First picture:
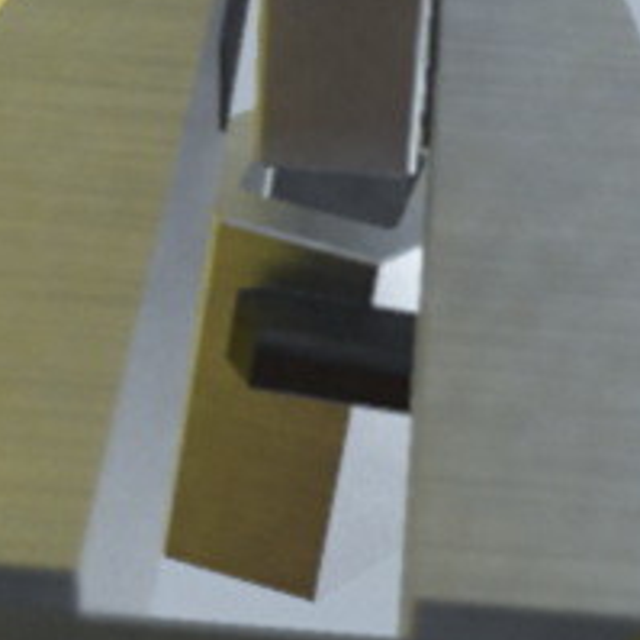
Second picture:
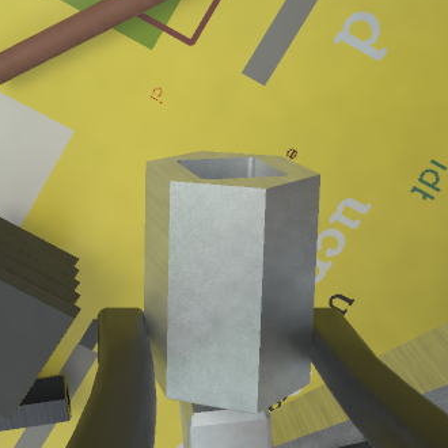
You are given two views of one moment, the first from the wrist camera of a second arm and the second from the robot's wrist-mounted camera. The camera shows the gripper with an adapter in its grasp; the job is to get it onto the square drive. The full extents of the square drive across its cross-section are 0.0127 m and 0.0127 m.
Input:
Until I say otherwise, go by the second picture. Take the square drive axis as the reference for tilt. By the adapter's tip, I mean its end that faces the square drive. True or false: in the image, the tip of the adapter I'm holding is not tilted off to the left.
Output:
False

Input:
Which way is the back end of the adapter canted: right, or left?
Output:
It's canted right.

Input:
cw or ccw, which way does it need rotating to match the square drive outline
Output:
cw

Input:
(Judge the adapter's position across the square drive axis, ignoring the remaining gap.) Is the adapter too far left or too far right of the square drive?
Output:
right

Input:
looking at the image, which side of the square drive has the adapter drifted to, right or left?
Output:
right

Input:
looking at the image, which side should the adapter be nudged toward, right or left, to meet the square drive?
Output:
left

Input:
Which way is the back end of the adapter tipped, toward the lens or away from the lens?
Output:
Away from the lens

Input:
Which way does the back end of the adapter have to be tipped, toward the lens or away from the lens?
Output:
Toward the lens
